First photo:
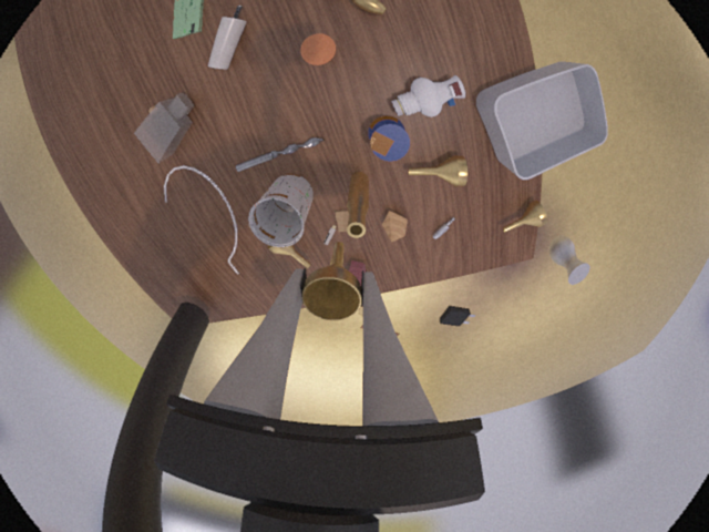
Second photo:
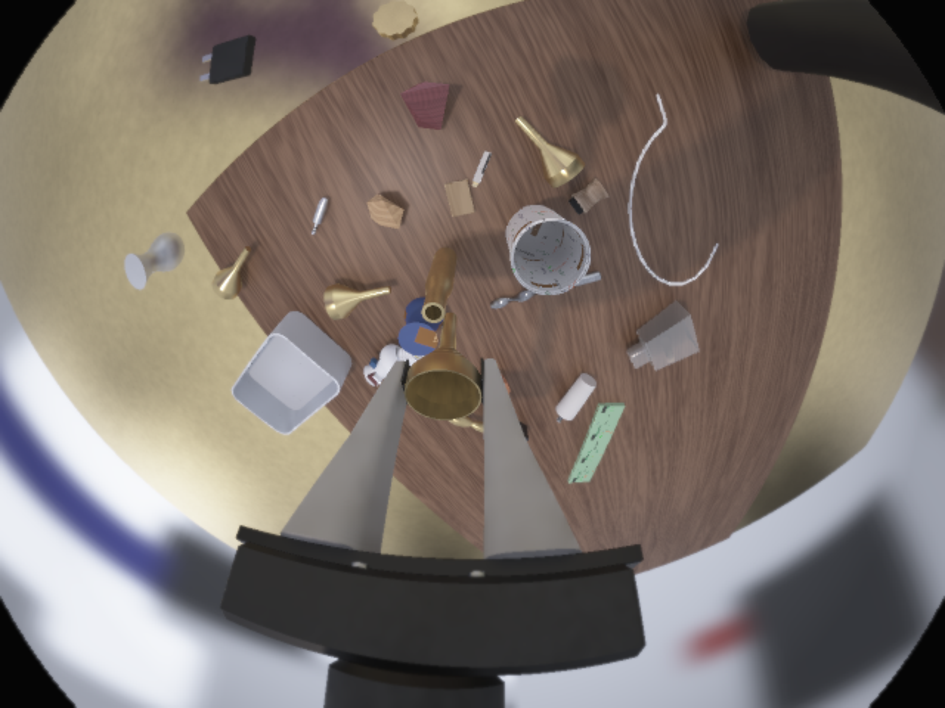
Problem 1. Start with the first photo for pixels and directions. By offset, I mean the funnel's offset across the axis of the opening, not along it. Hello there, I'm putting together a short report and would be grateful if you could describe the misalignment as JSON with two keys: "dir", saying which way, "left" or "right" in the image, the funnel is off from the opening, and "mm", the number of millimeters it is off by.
{"dir": "left", "mm": 12.1}
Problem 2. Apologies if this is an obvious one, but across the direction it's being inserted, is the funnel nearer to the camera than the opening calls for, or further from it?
further
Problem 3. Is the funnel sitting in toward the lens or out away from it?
out
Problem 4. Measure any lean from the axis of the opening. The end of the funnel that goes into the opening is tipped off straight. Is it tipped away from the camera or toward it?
away
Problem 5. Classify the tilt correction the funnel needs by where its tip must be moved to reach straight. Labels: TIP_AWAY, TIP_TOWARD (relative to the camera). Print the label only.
TIP_TOWARD
